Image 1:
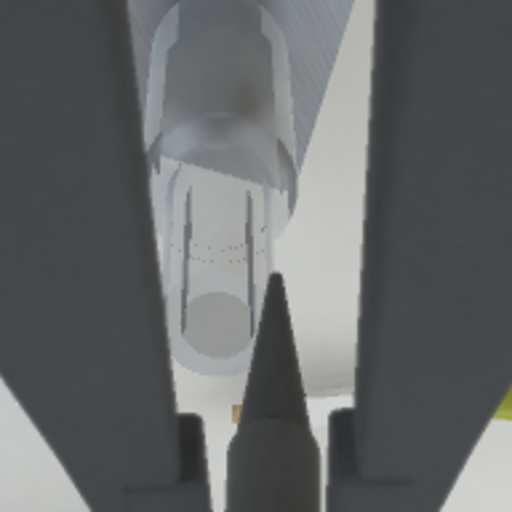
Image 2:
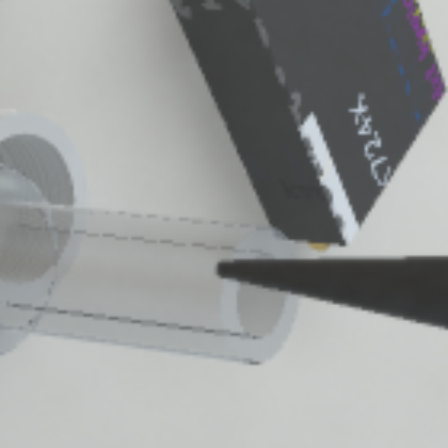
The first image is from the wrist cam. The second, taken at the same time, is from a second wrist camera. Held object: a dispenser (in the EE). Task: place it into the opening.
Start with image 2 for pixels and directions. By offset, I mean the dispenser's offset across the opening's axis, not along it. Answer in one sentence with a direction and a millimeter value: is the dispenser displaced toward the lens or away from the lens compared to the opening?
It is displaced 10 mm toward the lens.
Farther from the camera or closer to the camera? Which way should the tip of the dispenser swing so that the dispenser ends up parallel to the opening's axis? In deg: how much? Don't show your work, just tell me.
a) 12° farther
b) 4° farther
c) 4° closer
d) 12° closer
b
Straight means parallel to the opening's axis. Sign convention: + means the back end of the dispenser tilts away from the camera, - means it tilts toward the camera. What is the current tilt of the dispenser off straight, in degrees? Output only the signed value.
+4
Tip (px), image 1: (275, 277)
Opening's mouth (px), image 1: (217, 325)
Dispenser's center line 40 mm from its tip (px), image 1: (273, 494)
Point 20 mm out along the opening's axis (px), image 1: (217, 415)
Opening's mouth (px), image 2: (262, 295)
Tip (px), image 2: (220, 268)
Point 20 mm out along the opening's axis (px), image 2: (424, 315)
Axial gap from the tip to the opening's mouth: 1 mm
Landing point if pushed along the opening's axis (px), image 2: (210, 267)
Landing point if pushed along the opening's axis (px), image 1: (275, 272)
